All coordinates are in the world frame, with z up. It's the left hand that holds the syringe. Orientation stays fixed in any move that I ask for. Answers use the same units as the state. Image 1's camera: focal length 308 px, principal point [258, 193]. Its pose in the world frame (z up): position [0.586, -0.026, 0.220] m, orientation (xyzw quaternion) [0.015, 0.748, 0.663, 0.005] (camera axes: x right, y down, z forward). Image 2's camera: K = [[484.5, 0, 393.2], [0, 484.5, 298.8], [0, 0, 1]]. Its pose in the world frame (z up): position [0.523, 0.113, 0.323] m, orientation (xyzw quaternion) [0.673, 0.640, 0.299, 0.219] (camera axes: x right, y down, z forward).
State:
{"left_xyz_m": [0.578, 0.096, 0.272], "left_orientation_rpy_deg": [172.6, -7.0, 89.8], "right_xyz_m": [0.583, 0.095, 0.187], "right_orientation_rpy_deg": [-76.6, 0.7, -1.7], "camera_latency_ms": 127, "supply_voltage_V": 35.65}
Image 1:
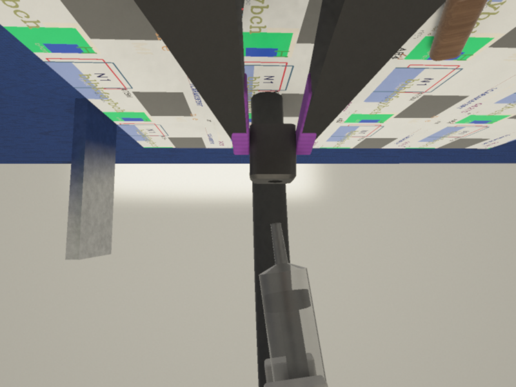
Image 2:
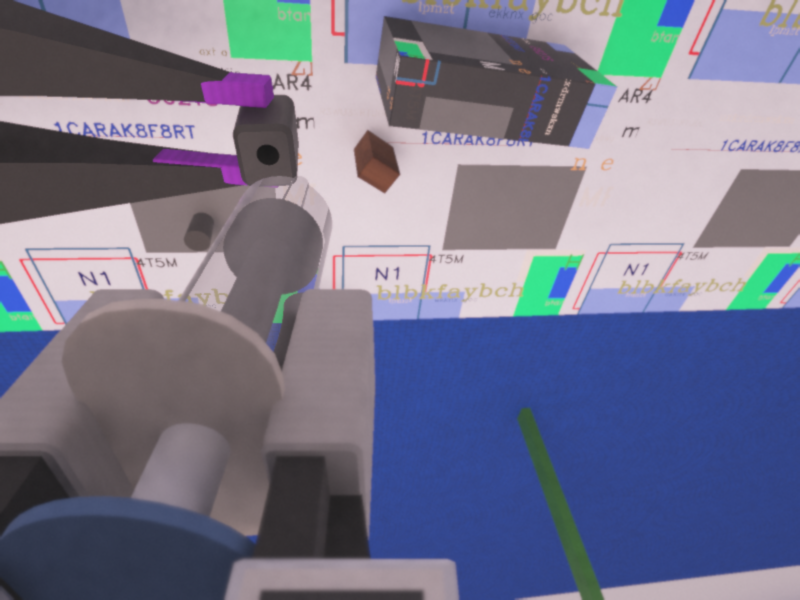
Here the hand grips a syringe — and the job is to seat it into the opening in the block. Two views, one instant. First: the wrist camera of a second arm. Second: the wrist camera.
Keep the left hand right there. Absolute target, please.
[0.578, 0.096, 0.272]
